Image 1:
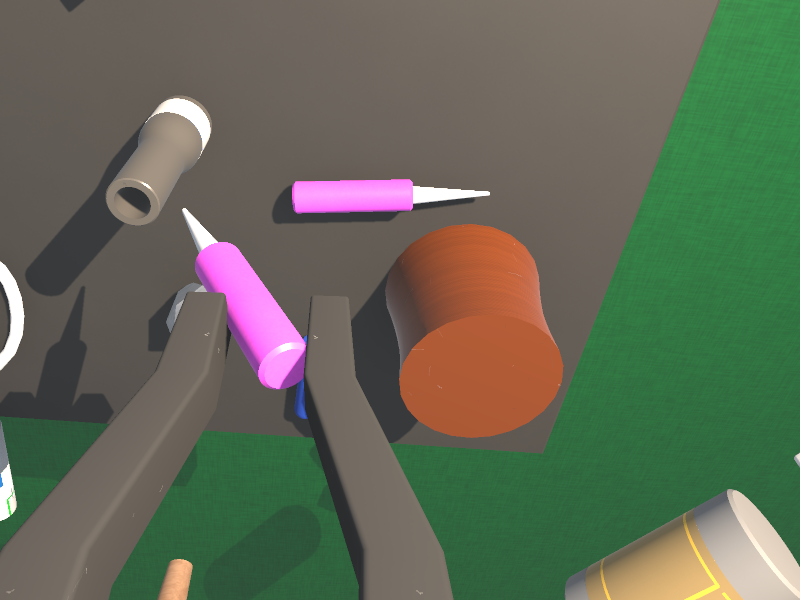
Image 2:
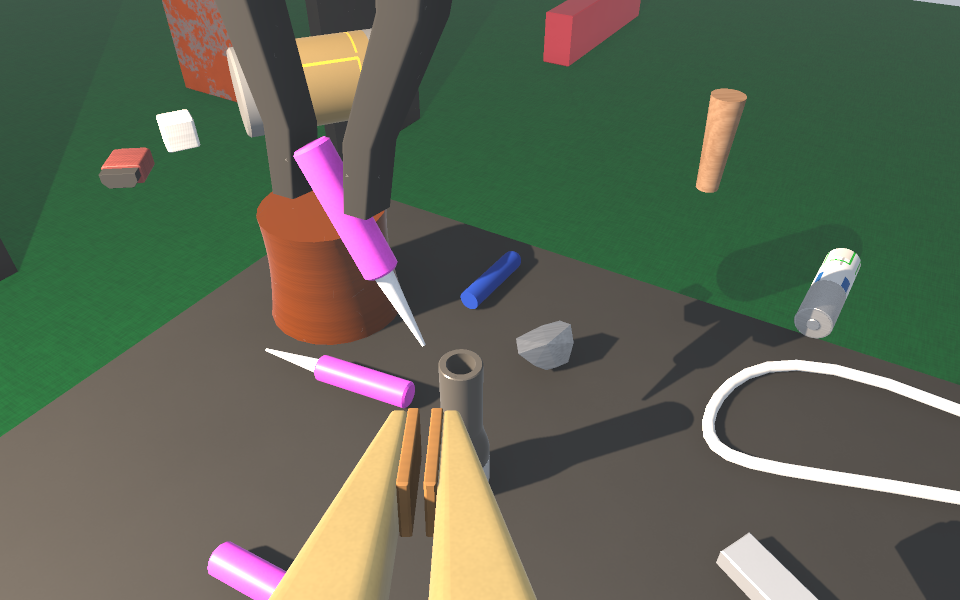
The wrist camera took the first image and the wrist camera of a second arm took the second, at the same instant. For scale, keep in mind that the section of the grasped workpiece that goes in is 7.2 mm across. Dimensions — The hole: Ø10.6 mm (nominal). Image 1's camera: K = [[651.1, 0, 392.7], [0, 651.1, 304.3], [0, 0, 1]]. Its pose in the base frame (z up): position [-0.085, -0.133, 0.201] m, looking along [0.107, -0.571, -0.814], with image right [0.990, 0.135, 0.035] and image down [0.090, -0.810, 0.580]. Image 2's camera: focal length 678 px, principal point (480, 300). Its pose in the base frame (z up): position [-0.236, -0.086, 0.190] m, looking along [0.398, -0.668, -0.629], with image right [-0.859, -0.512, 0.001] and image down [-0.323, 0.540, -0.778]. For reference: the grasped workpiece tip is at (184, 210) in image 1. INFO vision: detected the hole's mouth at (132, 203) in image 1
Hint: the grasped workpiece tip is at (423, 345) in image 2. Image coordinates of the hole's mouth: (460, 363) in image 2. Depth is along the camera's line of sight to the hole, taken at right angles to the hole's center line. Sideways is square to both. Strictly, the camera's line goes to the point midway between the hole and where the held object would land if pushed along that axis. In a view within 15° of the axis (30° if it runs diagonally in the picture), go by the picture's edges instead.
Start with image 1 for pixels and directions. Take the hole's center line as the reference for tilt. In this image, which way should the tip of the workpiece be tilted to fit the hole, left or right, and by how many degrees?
Right, 24 degrees
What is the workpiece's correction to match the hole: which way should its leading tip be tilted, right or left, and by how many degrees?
Right, 24 degrees
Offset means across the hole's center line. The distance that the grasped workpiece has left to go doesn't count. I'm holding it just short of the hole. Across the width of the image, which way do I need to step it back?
To the left.
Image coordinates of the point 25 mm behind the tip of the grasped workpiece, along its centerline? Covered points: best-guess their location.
(210, 250)
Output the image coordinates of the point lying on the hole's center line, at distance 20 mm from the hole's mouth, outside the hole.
(111, 236)
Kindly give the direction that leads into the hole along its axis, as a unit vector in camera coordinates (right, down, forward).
[-0.03, -0.58, 0.81]
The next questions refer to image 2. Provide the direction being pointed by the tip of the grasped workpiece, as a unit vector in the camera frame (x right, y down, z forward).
[0.42, 0.82, 0.39]
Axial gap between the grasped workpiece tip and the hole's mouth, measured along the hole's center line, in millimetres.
1.8 mm
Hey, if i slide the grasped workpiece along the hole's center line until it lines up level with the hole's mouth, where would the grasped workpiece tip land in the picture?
(423, 348)
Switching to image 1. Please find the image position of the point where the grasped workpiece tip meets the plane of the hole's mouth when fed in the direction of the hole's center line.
(185, 207)
